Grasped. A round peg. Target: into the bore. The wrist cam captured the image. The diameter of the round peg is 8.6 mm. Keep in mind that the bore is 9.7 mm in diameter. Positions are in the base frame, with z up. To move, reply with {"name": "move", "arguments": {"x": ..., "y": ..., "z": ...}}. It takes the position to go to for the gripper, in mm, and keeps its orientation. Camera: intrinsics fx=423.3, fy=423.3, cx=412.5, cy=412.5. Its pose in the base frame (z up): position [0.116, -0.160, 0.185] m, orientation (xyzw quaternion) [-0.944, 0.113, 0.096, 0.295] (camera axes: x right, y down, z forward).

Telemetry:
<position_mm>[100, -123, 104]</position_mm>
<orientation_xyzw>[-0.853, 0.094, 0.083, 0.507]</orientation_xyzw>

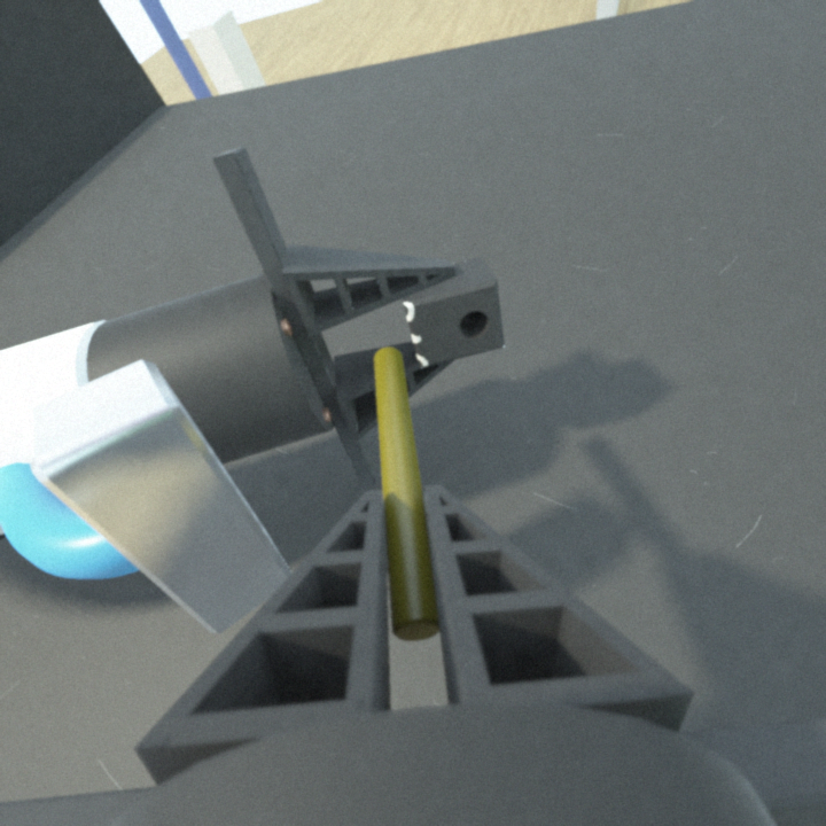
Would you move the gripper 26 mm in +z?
{"name": "move", "arguments": {"x": 100, "y": -123, "z": 130}}
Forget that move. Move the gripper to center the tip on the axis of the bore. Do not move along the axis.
{"name": "move", "arguments": {"x": 129, "y": -124, "z": 101}}
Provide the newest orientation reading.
[-0.853, 0.094, 0.083, 0.507]
